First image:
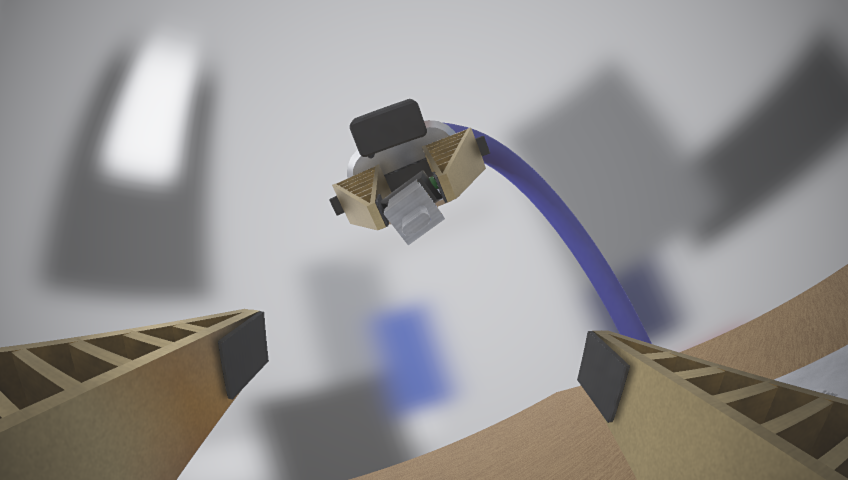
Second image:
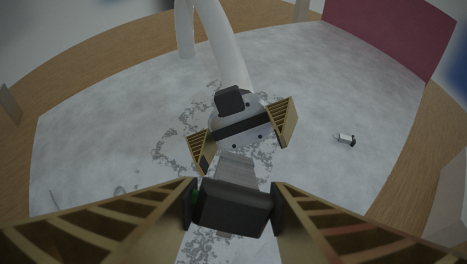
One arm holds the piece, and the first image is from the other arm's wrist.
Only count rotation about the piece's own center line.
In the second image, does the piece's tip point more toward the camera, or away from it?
Away
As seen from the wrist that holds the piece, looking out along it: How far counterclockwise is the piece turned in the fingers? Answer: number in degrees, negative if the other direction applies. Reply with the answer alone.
-13.9
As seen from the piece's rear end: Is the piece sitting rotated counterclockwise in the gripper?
No
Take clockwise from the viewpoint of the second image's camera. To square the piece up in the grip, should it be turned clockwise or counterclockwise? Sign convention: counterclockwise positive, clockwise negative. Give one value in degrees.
13.9
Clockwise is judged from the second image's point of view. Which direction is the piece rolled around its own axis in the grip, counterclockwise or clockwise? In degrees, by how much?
Clockwise, 13.9°
